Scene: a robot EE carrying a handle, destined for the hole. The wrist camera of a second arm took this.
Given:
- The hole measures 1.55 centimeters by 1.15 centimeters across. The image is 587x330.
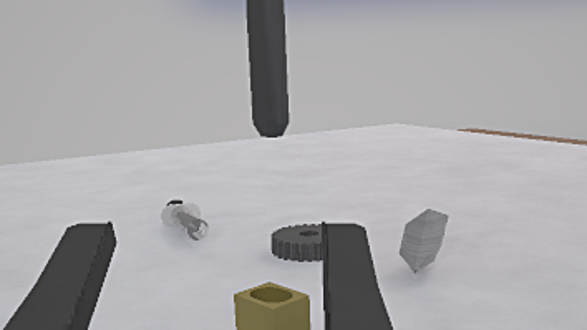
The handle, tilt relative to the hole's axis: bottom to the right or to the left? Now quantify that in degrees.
0 degrees
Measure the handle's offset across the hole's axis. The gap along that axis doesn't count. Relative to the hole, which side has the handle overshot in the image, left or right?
Right
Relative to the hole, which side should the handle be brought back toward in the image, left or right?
Left
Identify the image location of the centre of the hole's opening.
(271, 294)
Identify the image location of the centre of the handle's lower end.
(271, 136)
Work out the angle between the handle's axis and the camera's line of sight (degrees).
83 degrees
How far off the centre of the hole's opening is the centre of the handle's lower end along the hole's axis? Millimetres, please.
51.8 mm
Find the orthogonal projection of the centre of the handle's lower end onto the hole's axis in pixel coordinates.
(262, 135)
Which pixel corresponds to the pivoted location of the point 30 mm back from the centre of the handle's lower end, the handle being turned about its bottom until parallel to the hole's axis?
(266, 31)
